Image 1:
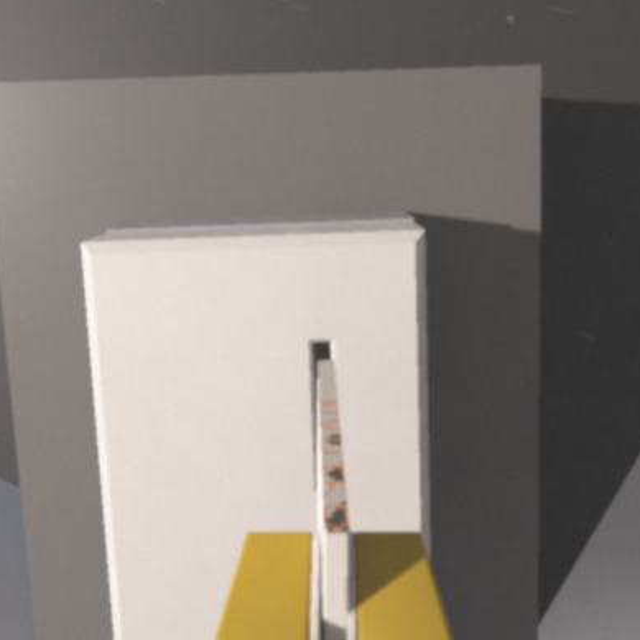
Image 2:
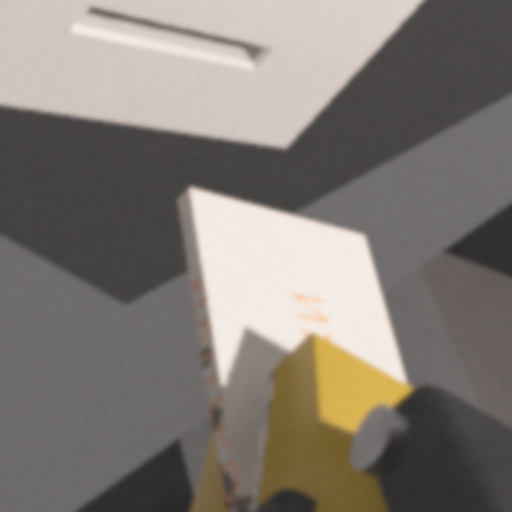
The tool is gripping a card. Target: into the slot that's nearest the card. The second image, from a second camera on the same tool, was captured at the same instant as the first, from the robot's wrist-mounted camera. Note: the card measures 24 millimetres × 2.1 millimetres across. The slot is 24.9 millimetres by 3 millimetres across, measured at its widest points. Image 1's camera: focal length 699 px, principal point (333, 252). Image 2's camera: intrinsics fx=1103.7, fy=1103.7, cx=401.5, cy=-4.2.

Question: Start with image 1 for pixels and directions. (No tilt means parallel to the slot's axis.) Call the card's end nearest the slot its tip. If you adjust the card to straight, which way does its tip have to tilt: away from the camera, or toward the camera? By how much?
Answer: Away from the camera, 8.4 degrees

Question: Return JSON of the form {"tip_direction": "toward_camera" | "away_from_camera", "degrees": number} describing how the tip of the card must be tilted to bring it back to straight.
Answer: {"tip_direction": "away_from_camera", "degrees": 8.4}

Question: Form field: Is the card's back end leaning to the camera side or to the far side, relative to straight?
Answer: The back end leans 8.4° to the far side.

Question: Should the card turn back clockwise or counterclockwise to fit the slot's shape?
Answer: counterclockwise

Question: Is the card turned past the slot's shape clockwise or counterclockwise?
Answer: clockwise

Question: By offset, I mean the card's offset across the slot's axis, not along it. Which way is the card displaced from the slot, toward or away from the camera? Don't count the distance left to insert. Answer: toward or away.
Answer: toward
